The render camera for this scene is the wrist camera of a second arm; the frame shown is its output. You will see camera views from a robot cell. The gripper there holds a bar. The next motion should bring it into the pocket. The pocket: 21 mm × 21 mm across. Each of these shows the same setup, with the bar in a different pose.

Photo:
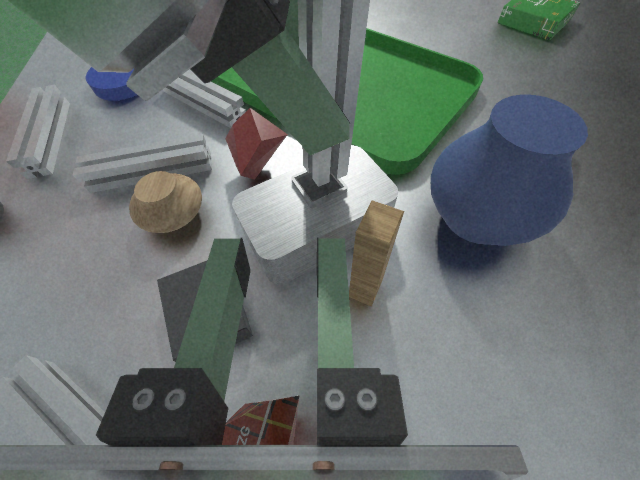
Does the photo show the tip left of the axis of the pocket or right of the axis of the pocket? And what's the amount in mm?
4.0 mm right
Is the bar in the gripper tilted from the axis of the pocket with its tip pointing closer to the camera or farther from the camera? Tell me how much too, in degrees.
1.7° closer
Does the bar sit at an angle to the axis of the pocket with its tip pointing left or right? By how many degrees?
3.2° left
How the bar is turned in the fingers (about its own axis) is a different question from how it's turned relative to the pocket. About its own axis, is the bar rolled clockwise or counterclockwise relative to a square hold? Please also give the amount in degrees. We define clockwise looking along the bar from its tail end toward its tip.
31.8° counterclockwise
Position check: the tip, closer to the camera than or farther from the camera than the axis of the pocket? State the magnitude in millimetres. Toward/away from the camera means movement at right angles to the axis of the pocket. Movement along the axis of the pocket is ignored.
2.2 mm farther
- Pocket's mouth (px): [318, 182]
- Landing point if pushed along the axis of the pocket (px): [325, 179]
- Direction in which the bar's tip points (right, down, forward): [-0.02, 0.55, 0.84]
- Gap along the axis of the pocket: 8.2 mm

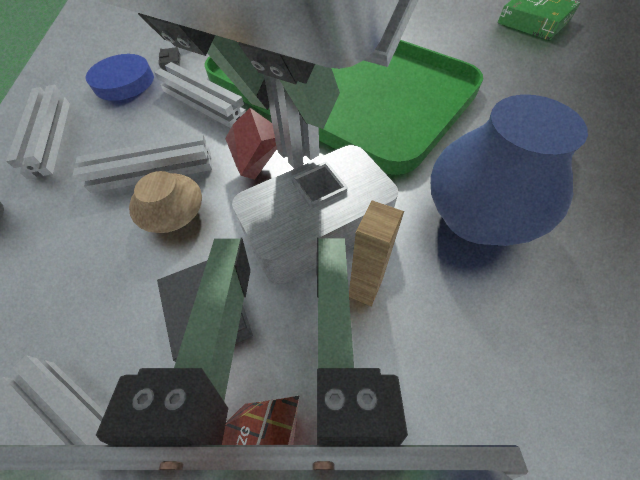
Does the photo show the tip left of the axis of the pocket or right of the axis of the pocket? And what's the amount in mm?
11.5 mm left
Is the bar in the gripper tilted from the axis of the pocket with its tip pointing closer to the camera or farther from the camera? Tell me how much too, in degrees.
0.0°
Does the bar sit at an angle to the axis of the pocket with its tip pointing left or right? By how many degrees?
0.4° left
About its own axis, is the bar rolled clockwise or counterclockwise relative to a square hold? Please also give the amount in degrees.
24.2° clockwise
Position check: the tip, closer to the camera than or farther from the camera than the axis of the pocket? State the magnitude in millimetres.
24.8 mm farther
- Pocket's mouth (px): [318, 182]
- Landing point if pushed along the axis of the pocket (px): [298, 155]
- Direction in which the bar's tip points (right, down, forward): [0.03, 0.52, 0.85]
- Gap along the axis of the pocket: 1.5 mm

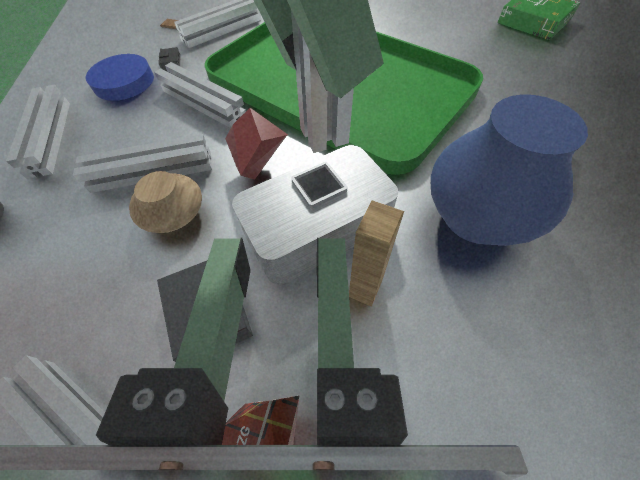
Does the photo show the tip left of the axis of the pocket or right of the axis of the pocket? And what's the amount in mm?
4.2 mm right
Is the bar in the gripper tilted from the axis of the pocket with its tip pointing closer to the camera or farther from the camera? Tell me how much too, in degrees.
2.3° farther
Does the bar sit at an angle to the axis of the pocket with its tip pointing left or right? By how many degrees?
1.3° left
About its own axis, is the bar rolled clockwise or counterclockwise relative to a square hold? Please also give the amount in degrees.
9.4° clockwise
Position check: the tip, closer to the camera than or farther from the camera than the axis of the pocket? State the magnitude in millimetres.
1.8 mm farther
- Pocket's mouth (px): [318, 182]
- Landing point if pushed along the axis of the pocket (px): [325, 179]
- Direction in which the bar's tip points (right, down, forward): [0.01, 0.49, 0.87]
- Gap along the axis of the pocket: 34.9 mm
